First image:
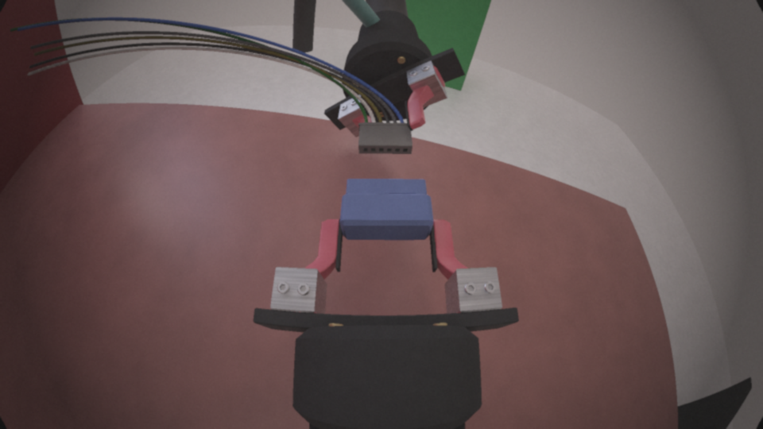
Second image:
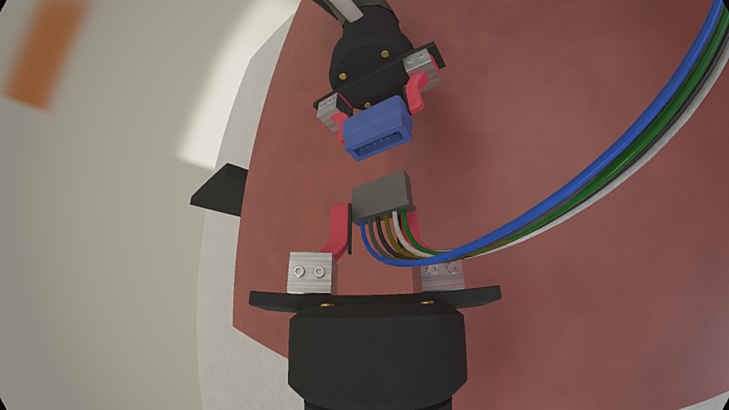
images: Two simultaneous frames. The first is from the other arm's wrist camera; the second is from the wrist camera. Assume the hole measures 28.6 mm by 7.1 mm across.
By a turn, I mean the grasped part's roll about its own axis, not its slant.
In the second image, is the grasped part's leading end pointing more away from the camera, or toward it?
Away
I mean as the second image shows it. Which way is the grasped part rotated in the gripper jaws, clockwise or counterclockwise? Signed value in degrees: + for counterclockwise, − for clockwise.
32
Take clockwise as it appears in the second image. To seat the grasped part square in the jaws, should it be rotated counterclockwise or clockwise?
Clockwise
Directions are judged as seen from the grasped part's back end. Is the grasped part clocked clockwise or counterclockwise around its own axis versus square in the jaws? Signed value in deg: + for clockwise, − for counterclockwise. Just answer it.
-32
